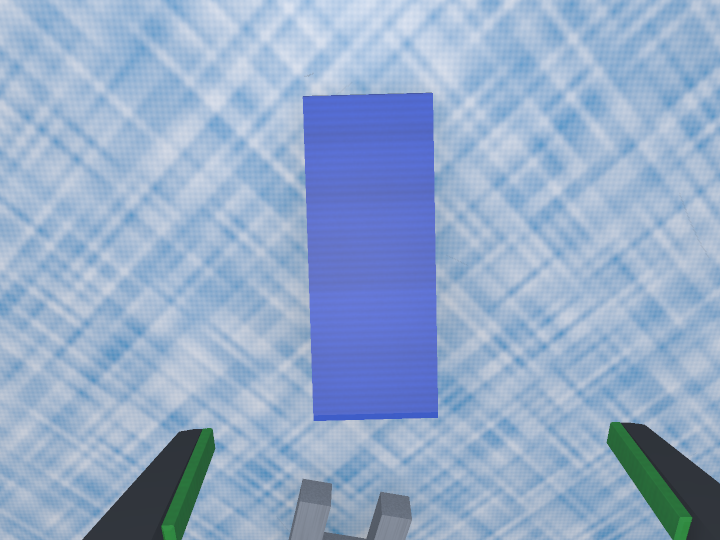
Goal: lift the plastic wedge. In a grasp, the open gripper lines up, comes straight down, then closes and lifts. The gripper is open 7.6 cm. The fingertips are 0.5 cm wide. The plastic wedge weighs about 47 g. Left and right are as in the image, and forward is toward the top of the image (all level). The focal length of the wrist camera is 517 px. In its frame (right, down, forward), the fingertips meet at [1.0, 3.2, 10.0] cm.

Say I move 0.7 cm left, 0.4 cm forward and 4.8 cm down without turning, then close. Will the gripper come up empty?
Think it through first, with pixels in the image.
Open fingertips: [233, 312] and [507, 309]
Their height above the table: 2.4 cm
Way in: clear.
Between the pads: nothing. They close 0.3 cm short of it.
Answer: Yes.
